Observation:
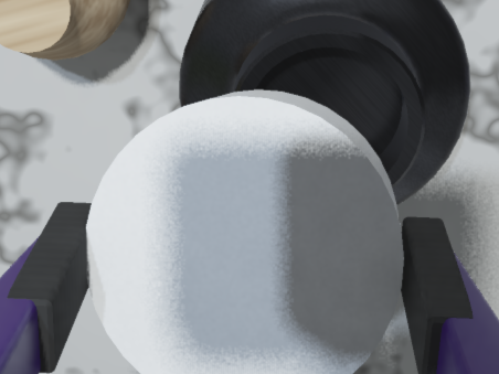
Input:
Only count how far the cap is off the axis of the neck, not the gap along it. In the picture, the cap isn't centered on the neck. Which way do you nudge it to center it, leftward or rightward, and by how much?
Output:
Rightward, 11.4 mm

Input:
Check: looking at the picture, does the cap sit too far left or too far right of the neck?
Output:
Too far left

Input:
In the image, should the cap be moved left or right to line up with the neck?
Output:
Right

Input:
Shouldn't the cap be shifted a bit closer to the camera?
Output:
Yes

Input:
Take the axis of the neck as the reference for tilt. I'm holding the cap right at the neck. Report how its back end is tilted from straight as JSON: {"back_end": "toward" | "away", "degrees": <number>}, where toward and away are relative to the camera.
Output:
{"back_end": "toward", "degrees": 16}

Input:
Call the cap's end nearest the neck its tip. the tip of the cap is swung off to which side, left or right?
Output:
right

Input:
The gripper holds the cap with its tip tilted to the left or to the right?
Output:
The tip is tilted to the right.

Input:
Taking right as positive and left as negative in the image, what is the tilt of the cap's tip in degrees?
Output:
5°
